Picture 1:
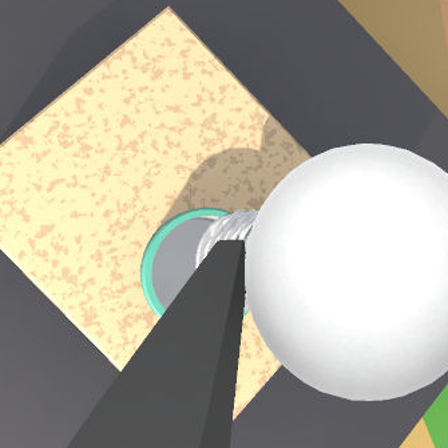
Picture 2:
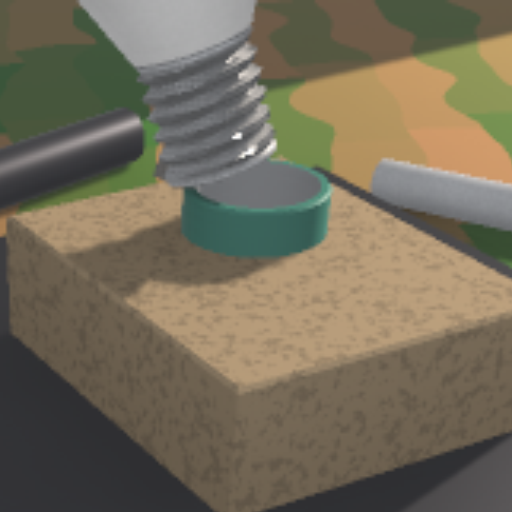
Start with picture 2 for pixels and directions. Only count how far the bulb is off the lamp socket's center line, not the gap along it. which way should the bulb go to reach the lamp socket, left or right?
right
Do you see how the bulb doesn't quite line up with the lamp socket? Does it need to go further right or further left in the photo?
It needs to go further right.
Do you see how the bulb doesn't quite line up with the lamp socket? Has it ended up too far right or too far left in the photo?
It's ended up too far left.
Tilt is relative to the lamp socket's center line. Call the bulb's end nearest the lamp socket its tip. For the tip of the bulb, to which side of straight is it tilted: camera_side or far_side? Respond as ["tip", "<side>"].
["tip", "camera_side"]
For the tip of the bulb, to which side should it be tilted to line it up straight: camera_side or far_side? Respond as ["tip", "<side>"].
["tip", "far_side"]
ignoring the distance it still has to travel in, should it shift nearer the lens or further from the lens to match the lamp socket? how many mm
further from the lens, 0.9 mm
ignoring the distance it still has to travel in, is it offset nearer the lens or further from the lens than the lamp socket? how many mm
nearer the lens, 0.9 mm
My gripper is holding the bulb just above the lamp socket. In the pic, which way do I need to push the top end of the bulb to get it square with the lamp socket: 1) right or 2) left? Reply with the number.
1
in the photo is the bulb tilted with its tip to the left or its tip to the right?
right
